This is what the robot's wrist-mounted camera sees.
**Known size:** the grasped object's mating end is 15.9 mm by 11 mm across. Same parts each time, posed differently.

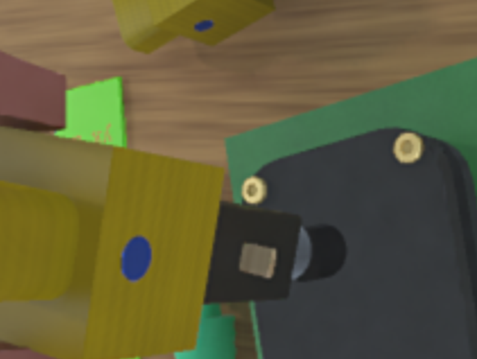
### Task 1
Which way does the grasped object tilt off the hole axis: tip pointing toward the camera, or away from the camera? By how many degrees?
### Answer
away, 4 deg
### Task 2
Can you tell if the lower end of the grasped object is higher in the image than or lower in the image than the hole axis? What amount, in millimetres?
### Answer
higher, 0.9 mm
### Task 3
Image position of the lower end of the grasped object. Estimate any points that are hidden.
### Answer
[274, 248]
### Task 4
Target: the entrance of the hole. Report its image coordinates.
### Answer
[312, 253]
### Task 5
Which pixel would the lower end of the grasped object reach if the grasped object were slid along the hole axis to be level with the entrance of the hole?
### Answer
[332, 249]

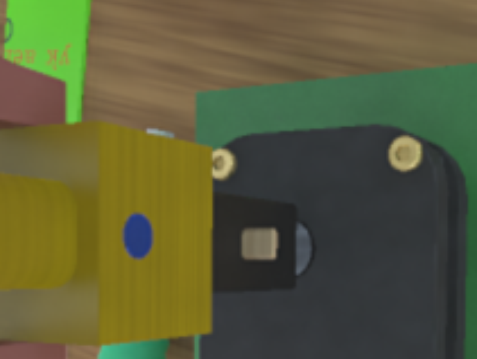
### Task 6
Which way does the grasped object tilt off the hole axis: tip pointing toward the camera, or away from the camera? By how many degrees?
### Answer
0 deg
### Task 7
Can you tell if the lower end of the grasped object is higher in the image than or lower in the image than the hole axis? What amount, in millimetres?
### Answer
0.0 mm
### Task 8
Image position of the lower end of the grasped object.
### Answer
[274, 248]
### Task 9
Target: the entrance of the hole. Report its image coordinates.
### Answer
[275, 248]
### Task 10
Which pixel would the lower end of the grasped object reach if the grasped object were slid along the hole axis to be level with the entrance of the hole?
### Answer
[275, 248]

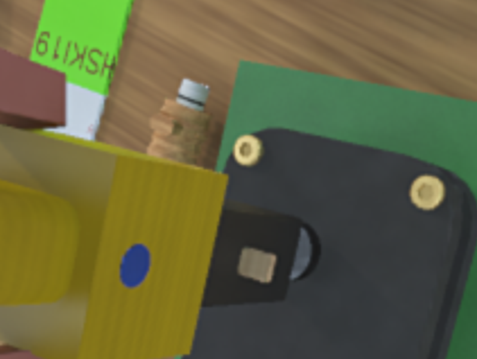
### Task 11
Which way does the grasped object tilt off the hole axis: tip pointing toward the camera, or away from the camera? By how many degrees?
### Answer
0 deg
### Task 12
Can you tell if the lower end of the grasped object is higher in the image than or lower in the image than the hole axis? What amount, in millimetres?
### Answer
lower, 0.1 mm
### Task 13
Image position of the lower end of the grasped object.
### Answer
[274, 246]
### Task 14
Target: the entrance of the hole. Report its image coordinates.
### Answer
[282, 247]
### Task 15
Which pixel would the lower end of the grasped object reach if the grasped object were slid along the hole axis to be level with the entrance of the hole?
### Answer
[282, 247]

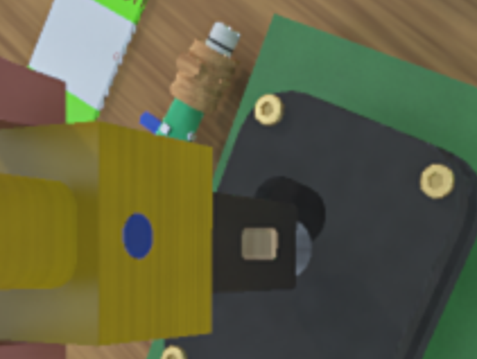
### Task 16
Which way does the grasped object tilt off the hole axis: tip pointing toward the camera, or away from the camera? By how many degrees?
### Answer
0 deg
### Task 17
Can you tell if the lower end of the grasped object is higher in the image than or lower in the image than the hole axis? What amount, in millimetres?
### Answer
lower, 7.3 mm
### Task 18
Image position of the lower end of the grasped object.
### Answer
[274, 248]
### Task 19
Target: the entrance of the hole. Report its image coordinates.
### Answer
[288, 210]
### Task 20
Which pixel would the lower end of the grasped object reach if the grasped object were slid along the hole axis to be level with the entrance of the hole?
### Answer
[290, 249]

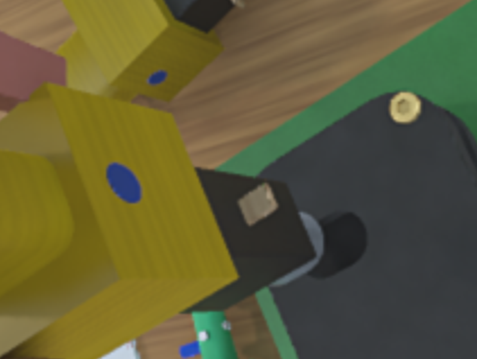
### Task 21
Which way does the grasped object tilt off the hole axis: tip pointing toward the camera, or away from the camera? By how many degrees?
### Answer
toward, 2 deg
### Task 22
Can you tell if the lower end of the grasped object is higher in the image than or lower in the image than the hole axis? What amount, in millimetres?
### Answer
lower, 1.3 mm
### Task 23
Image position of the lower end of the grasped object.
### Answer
[288, 249]
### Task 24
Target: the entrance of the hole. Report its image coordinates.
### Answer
[330, 244]
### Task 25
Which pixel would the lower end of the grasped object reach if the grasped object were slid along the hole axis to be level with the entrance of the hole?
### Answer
[326, 251]

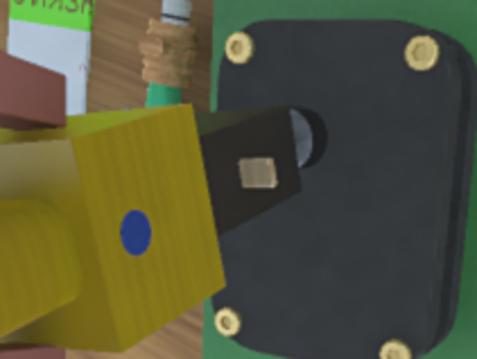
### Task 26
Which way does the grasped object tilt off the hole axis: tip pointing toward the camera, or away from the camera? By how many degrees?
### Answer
0 deg
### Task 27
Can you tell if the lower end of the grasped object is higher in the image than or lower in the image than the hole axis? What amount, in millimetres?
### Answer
lower, 0.2 mm
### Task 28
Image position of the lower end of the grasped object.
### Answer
[274, 138]
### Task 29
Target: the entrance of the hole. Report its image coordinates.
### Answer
[289, 137]
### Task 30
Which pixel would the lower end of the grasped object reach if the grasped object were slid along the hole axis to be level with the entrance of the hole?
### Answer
[299, 138]

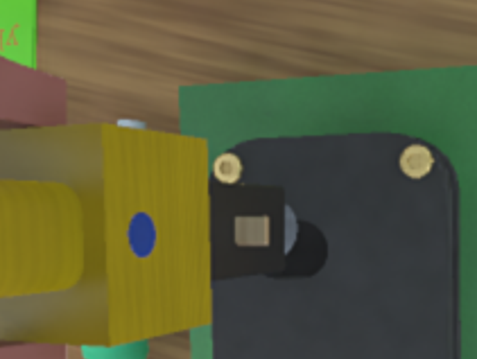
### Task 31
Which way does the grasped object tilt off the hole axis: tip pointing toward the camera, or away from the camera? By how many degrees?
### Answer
toward, 6 deg
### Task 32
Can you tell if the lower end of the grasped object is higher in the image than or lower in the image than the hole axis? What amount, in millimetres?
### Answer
higher, 5.0 mm
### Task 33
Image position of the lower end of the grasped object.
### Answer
[259, 228]
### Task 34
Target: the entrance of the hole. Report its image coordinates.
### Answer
[287, 249]
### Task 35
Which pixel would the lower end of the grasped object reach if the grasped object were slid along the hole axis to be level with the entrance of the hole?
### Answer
[273, 226]

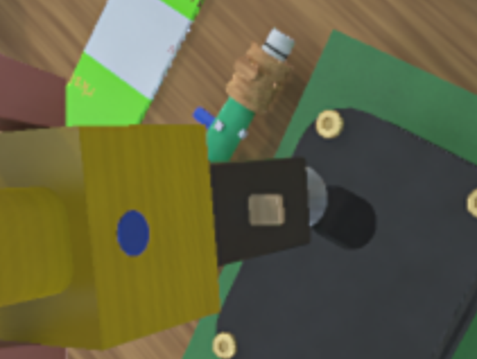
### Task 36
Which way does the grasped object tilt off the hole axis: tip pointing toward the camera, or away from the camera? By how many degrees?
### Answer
toward, 3 deg
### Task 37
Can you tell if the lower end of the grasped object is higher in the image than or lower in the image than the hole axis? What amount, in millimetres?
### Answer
higher, 2.6 mm
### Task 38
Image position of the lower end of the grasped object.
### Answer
[290, 196]
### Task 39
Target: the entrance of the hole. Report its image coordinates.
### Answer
[341, 217]
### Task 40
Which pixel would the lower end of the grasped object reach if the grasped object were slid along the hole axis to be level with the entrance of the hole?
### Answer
[346, 205]
